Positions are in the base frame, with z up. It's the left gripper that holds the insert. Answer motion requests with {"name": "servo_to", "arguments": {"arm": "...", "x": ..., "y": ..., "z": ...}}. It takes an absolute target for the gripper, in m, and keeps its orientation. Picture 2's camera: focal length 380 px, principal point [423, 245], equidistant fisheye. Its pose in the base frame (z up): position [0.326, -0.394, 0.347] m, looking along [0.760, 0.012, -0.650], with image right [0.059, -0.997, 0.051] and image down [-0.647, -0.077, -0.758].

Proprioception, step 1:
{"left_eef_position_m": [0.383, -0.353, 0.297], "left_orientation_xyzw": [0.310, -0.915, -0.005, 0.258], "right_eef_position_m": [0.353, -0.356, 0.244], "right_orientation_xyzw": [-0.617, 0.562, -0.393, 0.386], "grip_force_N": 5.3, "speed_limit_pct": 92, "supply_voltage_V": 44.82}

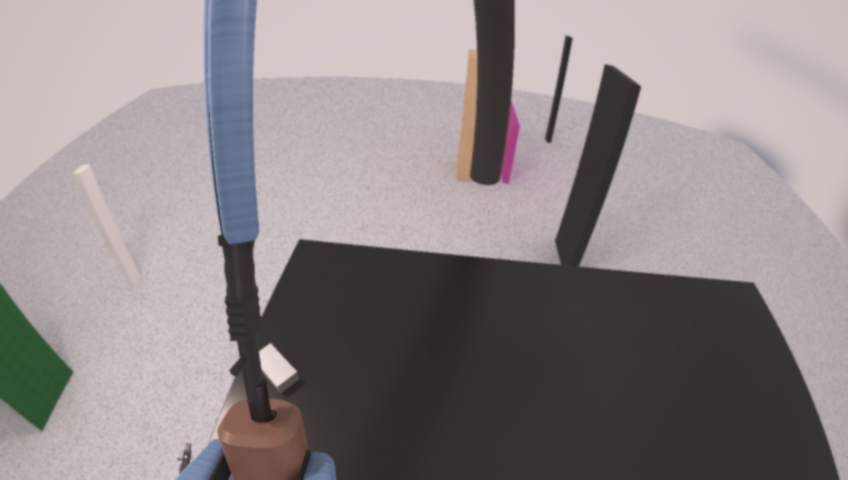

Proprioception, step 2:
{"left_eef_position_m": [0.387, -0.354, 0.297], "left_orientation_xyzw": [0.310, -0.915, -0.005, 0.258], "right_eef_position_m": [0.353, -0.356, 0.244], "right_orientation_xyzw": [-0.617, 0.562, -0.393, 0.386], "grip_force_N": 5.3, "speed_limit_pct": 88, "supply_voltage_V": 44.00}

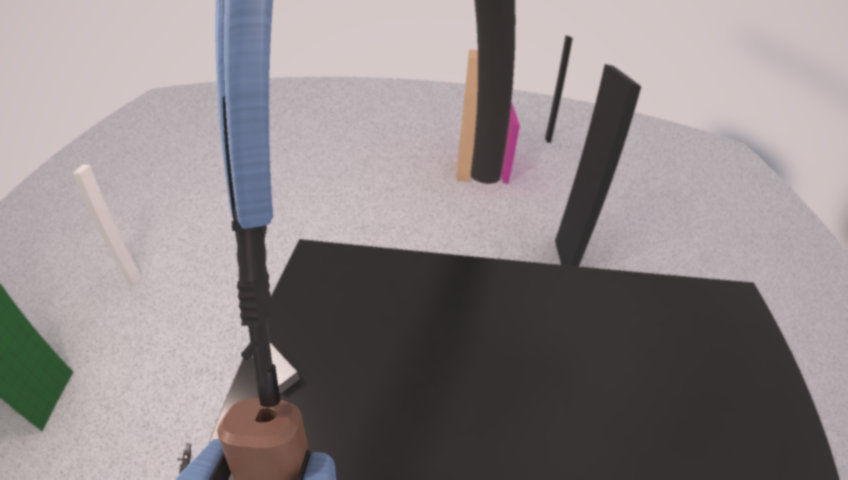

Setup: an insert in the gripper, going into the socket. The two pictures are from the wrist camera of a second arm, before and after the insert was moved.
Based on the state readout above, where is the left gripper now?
[0.387, -0.354, 0.297]

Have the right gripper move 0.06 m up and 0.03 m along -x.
{"name": "servo_to", "arguments": {"arm": "right", "x": 0.323, "y": -0.356, "z": 0.304}}
